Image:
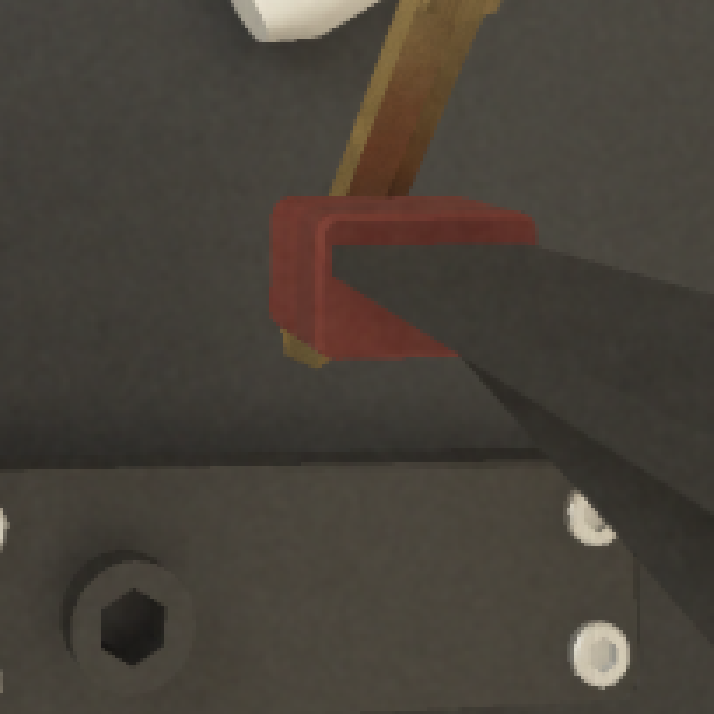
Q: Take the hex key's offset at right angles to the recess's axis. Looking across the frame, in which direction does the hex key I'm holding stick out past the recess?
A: To the right.
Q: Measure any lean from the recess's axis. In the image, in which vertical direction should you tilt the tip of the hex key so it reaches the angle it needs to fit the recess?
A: Up
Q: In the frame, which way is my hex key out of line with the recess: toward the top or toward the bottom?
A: top
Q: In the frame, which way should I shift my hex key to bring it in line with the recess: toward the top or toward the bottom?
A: bottom
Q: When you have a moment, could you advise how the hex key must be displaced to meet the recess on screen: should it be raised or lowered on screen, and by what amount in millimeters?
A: Lowered, 27 mm
